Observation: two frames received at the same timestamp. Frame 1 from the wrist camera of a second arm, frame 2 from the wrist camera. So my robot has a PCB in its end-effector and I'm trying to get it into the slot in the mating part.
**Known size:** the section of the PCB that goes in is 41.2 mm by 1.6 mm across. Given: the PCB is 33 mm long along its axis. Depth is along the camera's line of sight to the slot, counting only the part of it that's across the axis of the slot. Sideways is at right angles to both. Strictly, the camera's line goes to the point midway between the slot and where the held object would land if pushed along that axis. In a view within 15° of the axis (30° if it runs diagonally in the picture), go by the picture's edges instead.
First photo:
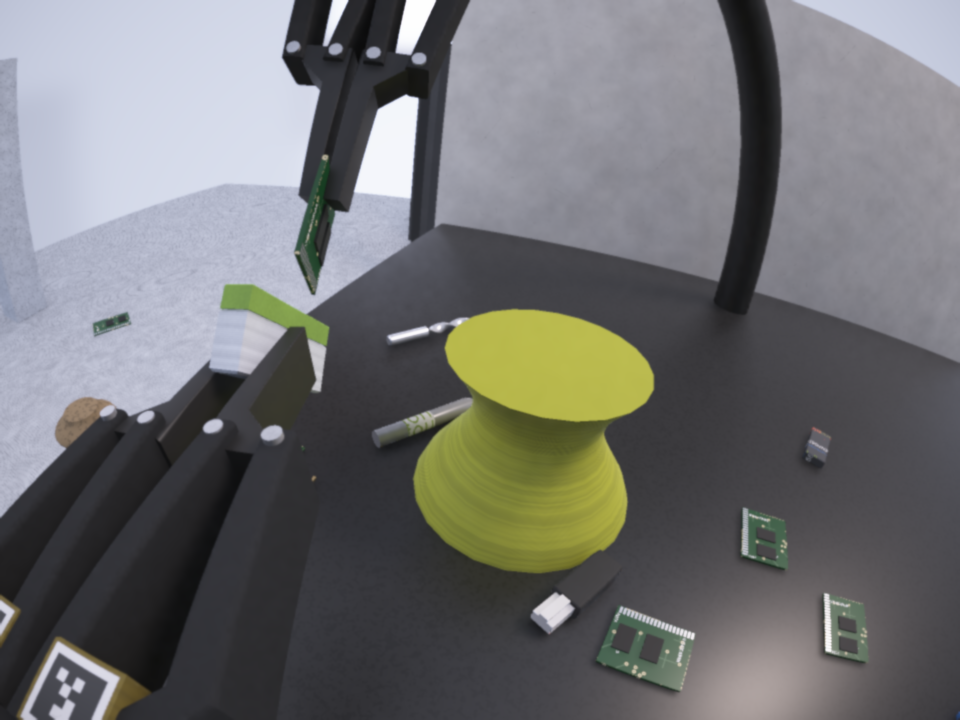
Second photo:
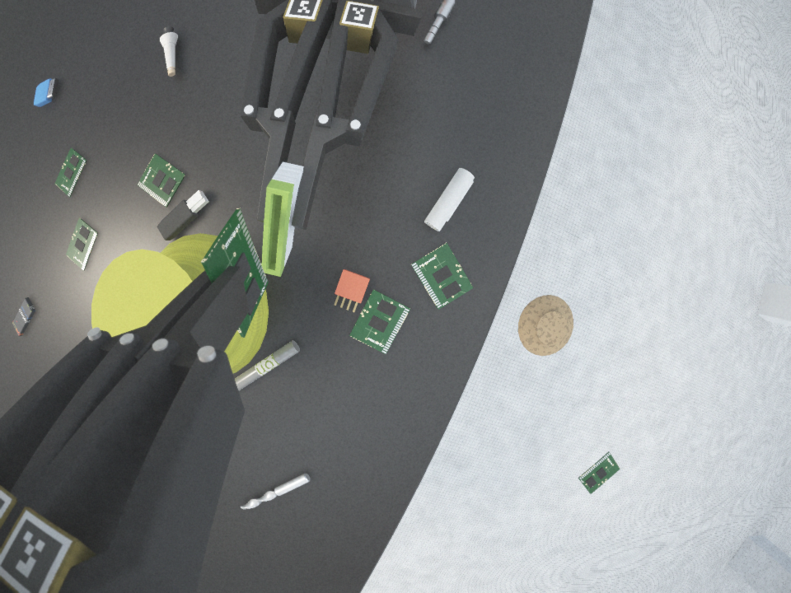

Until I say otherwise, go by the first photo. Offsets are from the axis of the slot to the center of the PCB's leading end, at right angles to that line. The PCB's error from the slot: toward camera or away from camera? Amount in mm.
Toward camera, 3.1 mm.

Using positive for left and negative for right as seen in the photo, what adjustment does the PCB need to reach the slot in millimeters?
+5.3 mm

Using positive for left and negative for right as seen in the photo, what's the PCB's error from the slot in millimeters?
-5.3 mm

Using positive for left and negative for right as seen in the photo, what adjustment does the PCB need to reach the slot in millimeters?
+5.3 mm

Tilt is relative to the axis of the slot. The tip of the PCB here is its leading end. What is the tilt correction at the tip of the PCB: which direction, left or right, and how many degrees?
Right, 3°
